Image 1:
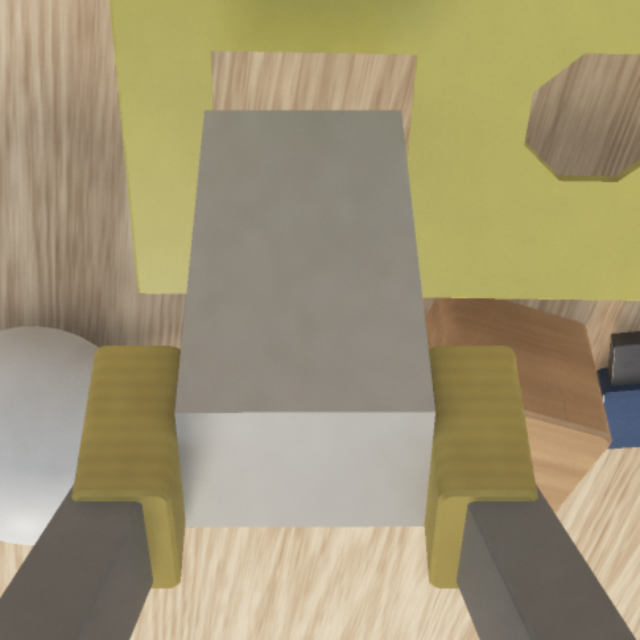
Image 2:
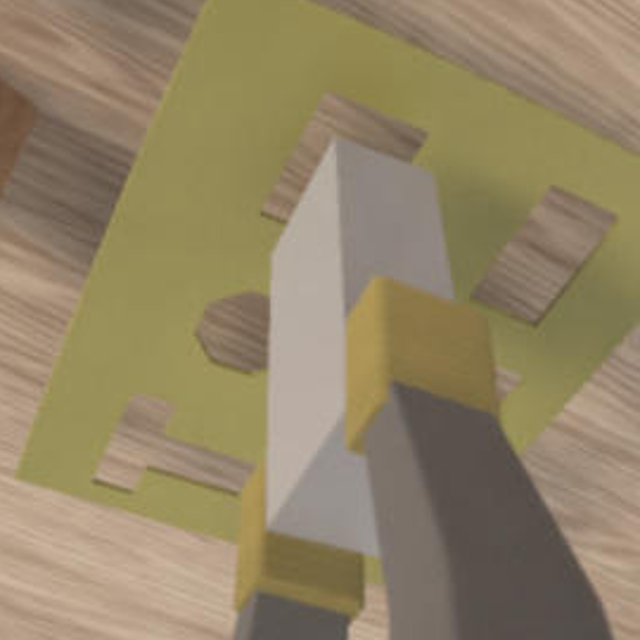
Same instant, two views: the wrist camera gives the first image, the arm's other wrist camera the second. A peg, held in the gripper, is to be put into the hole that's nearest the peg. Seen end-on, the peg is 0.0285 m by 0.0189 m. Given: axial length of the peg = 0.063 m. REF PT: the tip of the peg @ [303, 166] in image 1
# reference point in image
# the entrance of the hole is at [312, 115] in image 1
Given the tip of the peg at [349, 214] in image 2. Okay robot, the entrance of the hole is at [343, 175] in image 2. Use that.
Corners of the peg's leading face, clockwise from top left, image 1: [204, 110], [401, 109], [394, 218], [211, 219]
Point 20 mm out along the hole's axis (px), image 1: [313, 191]
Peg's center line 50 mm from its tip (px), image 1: [304, 393]
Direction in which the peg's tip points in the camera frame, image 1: [0.00, -0.71, 0.71]
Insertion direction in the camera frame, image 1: [0.00, -0.73, 0.68]
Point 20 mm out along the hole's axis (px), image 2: [343, 236]
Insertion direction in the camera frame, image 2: [-0.01, -0.74, 0.67]
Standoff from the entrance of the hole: 15 mm
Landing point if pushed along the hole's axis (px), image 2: [349, 170]
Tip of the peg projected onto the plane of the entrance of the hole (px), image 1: [303, 111]
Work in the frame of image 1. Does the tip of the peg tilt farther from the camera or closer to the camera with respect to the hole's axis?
Farther
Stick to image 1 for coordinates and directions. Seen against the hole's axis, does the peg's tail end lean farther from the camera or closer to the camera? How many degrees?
Closer, 2 degrees
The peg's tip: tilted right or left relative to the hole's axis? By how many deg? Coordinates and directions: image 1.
0 degrees
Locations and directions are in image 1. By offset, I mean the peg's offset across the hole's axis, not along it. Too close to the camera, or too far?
Too close.
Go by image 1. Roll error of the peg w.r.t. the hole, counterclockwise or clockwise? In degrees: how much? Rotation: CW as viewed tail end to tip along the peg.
Counterclockwise, 1 degree
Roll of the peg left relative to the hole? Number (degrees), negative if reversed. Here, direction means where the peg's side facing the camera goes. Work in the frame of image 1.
+1
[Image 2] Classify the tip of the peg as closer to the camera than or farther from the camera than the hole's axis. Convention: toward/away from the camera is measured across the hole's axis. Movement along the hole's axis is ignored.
Closer
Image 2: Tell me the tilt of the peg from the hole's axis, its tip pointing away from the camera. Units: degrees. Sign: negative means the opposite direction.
-1
